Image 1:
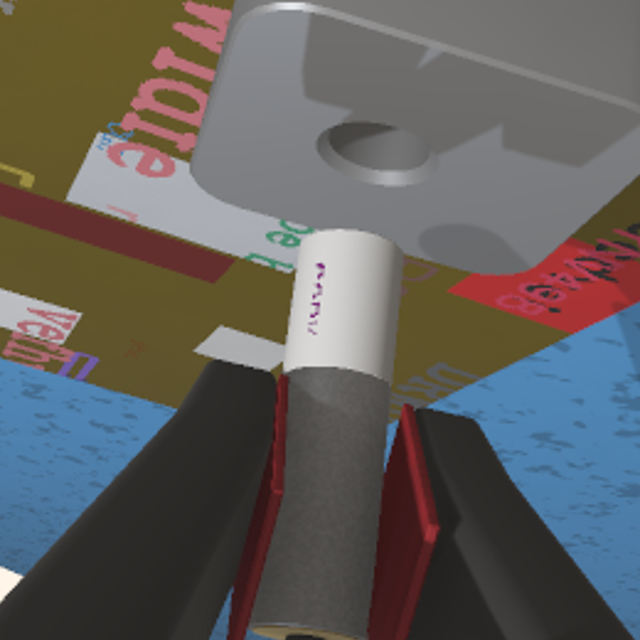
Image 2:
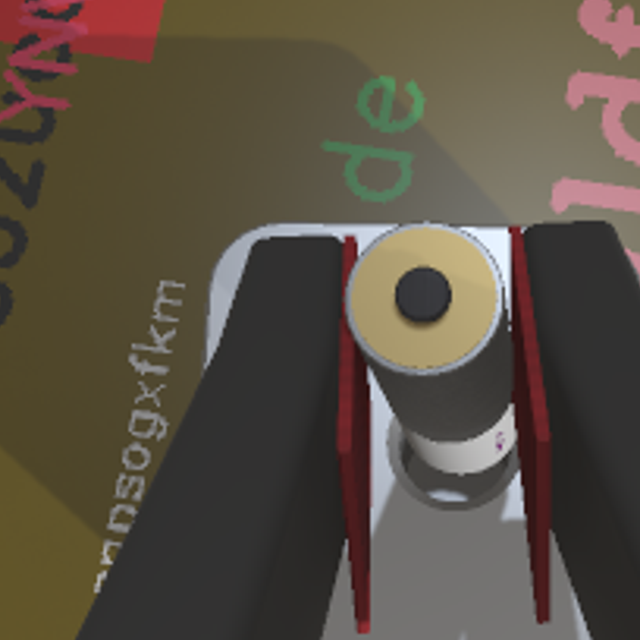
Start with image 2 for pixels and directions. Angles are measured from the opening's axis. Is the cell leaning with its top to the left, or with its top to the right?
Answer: Top to the left
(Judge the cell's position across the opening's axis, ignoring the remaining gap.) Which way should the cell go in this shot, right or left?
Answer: It should go left.
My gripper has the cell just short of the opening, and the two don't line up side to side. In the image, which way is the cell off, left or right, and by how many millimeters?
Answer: Right, 0.9 mm
